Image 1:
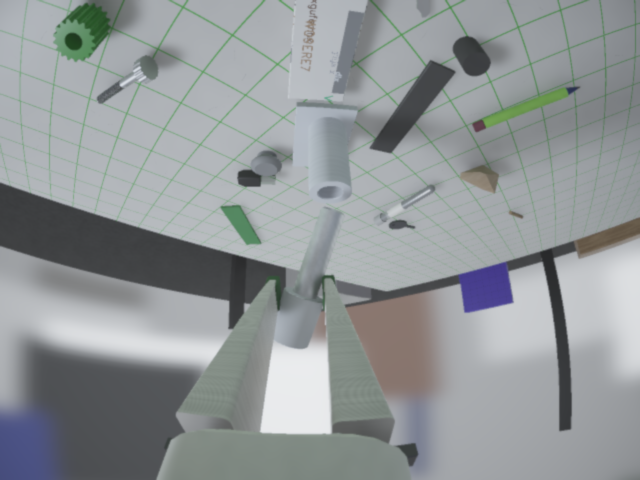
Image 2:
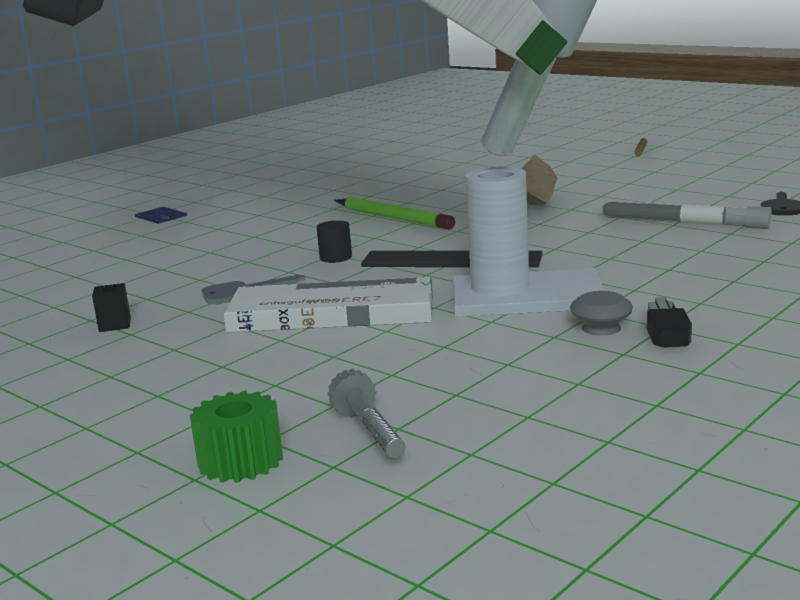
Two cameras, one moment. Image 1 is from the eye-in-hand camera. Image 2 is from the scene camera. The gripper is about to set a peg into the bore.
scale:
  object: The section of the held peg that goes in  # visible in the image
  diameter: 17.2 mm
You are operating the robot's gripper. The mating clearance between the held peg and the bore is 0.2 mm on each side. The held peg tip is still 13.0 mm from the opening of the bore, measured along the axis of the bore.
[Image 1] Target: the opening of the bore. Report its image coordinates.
[330, 193]
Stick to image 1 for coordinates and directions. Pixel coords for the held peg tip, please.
[333, 210]
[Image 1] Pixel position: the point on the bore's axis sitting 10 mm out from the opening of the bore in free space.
[331, 205]
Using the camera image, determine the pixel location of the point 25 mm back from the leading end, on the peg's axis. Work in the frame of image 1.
[321, 244]
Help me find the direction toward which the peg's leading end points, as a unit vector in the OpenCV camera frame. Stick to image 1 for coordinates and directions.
[0.33, -0.95, 0.01]
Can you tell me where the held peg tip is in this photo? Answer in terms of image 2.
[496, 147]
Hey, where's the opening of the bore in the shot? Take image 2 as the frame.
[495, 173]
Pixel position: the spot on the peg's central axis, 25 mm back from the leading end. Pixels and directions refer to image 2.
[514, 105]
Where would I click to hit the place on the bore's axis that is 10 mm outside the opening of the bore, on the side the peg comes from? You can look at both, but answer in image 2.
[494, 154]
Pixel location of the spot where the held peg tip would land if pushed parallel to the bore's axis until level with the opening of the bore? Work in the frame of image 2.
[497, 173]
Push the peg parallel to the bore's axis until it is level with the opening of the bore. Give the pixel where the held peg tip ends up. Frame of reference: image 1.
[332, 193]
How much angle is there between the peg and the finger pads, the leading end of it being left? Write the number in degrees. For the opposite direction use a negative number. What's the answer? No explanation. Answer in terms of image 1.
-21
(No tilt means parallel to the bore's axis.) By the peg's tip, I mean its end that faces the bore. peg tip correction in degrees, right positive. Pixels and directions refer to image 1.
-22
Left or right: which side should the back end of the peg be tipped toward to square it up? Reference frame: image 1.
Right
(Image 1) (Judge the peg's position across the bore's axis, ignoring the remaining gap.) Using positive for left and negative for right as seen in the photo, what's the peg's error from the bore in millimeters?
-1.5 mm
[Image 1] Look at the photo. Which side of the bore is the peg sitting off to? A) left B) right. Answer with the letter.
B
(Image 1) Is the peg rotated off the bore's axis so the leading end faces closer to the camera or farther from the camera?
Closer
